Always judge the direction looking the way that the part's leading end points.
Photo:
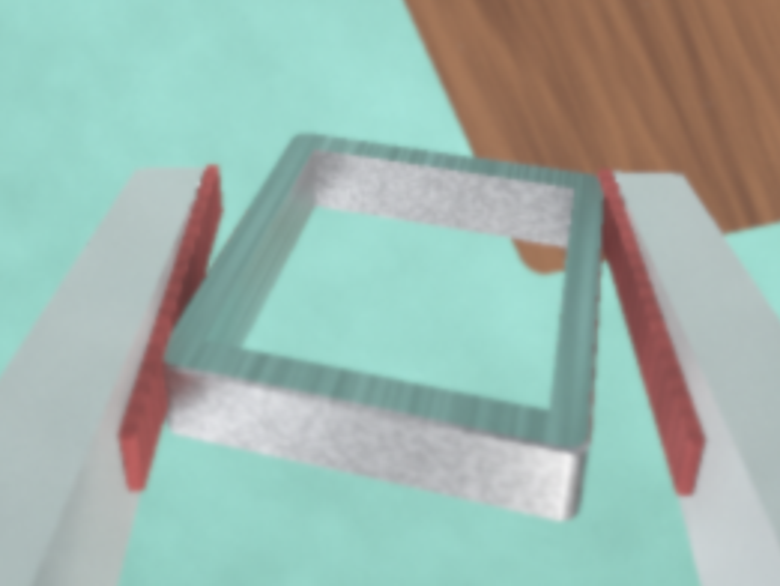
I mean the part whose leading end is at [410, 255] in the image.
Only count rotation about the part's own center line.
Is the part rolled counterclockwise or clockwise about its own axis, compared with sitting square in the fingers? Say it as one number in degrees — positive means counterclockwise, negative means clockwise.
13
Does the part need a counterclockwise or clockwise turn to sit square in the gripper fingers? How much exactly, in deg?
clockwise, 13 degrees
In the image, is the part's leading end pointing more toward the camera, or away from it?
toward
